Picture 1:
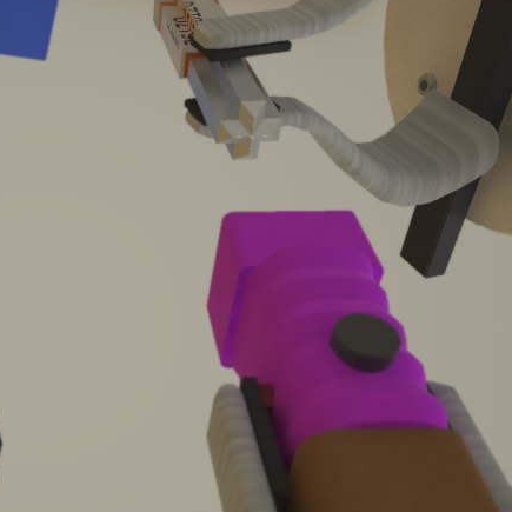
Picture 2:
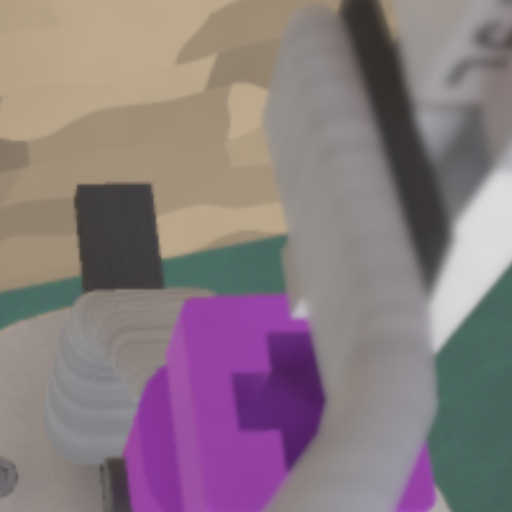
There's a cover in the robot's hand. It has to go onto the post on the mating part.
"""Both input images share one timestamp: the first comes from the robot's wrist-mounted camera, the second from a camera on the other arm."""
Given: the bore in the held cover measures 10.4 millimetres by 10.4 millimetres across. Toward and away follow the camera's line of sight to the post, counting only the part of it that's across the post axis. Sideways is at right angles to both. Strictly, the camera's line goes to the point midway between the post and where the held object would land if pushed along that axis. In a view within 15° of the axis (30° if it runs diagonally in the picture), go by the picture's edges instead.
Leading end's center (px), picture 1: [276, 262]
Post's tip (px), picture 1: [252, 136]
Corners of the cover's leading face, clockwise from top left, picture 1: [222, 210], [357, 208], [325, 308], [204, 310]
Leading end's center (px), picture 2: [305, 399]
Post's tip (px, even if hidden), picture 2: [363, 297]
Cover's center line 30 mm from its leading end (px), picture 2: [245, 498]
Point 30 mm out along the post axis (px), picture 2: [260, 449]
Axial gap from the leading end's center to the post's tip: 28.6 mm
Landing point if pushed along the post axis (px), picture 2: [411, 245]
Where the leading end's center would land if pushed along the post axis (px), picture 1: [228, 157]
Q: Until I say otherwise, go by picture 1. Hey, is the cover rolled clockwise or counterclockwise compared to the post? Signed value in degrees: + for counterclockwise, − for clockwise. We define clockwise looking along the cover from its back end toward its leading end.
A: -1
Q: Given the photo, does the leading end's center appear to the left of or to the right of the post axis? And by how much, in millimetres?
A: Left, 4.5 mm
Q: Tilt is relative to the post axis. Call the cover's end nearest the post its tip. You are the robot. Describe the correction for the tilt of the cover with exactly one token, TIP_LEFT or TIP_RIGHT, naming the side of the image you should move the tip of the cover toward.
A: TIP_LEFT
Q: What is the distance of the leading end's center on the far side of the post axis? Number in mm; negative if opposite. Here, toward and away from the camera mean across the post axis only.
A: 1.4
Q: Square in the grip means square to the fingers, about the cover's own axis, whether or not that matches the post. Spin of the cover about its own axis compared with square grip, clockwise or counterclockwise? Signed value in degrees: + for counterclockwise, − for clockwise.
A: 0
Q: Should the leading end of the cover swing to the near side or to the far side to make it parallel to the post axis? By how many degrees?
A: Far side, 2 degrees
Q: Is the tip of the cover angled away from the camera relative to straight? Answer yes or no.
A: no
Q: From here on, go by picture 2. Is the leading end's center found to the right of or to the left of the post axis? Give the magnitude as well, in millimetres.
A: Right, 3.5 mm
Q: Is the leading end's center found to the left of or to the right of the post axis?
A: Right
